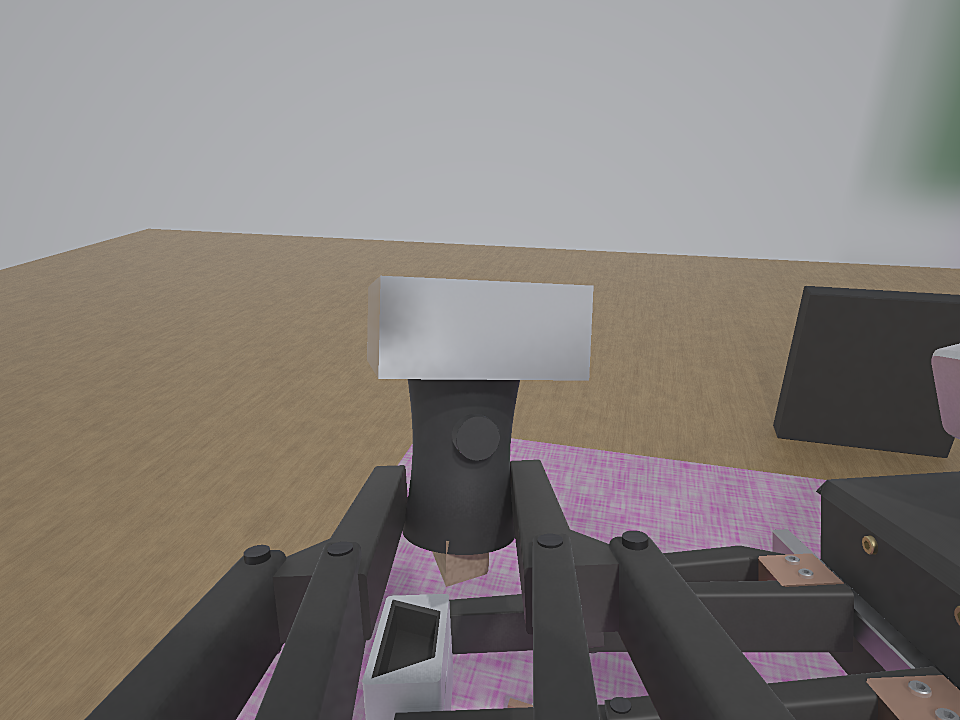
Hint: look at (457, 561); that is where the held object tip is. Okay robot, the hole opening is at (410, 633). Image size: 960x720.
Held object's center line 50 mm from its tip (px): (463, 373)
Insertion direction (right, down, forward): [0.05, 0.99, 0.16]
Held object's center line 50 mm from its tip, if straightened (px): (447, 375)
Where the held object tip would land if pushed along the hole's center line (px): (461, 620)
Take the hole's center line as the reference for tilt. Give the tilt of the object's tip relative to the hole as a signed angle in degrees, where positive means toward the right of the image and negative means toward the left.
-5°
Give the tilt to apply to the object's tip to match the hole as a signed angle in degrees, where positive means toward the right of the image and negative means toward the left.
+5°
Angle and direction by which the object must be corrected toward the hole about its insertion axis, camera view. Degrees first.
14° clockwise
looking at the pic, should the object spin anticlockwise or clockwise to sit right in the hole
clockwise
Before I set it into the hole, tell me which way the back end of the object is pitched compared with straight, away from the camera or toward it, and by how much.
Away from the camera by 4°
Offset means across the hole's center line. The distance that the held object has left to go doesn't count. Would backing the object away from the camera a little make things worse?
Yes
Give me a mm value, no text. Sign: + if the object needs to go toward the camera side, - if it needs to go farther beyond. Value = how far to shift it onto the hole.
4
